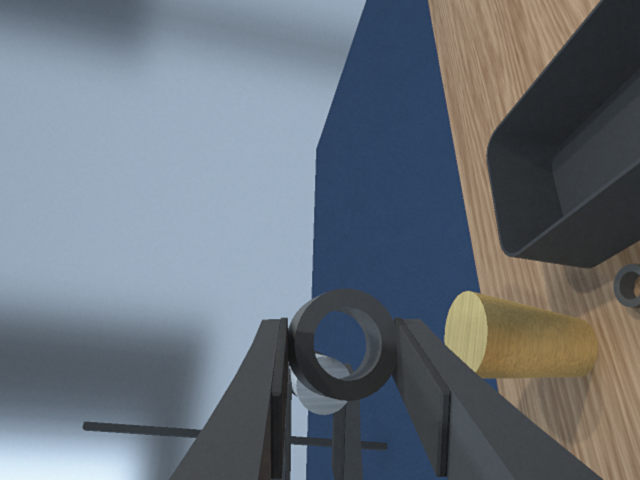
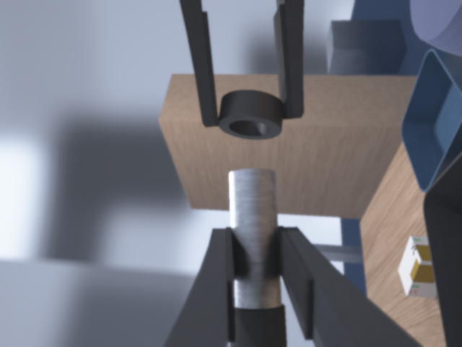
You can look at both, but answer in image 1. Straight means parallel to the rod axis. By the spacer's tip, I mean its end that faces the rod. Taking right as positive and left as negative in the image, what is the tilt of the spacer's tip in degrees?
-8°
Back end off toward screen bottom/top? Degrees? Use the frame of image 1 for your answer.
Toward screen top, 2°
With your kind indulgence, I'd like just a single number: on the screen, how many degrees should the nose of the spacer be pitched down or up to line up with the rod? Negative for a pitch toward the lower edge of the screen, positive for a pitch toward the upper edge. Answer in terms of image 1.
+2°
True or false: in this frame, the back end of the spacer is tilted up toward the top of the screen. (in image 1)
True
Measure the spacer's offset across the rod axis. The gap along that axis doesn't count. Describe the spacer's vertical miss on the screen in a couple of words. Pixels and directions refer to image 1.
Too far up
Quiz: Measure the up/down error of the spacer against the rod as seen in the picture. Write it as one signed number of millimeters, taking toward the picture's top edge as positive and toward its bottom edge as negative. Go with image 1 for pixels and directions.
+12 mm
